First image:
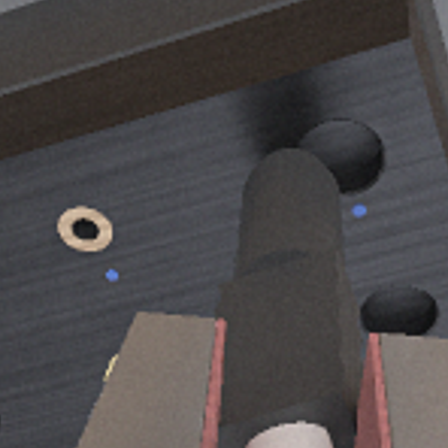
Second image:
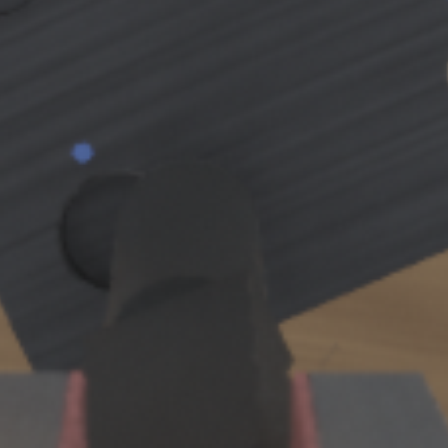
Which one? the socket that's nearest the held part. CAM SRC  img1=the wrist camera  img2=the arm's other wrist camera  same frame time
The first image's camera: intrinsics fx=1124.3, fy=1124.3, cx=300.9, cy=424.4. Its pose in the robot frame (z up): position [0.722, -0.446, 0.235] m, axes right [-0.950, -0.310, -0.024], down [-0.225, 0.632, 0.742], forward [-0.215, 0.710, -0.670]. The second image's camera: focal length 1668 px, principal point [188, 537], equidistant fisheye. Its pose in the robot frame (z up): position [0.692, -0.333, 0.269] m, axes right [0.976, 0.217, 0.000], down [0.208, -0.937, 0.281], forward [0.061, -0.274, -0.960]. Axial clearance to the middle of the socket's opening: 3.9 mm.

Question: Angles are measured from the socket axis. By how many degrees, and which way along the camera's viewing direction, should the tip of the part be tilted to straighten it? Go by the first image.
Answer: 14° toward the camera
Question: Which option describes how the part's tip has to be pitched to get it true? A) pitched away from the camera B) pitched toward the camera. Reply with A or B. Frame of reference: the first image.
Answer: B
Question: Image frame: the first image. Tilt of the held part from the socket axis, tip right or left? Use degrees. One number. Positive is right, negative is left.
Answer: -1
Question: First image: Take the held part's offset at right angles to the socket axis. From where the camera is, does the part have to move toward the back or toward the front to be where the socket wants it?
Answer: front
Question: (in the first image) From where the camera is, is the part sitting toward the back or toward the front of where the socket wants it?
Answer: back
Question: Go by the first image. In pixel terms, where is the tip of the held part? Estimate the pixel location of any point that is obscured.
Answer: [291, 185]
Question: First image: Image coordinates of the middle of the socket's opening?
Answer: [340, 159]
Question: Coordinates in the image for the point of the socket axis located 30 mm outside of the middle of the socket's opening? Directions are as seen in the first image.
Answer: [340, 290]
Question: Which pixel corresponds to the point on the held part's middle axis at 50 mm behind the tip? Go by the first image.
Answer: [288, 354]
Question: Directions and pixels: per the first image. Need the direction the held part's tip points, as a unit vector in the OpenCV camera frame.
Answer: [0.00, -0.56, 0.83]
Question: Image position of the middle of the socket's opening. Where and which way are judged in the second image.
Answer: [121, 234]
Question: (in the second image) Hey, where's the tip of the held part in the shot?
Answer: [187, 210]
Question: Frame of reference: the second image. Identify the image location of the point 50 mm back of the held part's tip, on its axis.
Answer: [187, 418]
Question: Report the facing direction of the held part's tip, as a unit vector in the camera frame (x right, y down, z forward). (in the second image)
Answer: [0.00, -0.50, 0.86]
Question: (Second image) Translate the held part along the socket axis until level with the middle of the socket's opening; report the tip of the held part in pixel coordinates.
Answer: [187, 207]
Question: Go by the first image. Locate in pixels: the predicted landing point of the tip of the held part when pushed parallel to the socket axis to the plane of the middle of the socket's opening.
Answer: [292, 170]
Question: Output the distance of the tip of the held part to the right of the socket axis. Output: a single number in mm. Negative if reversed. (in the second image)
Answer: 7
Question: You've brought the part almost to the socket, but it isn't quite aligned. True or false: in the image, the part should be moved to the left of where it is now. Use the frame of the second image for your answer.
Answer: True
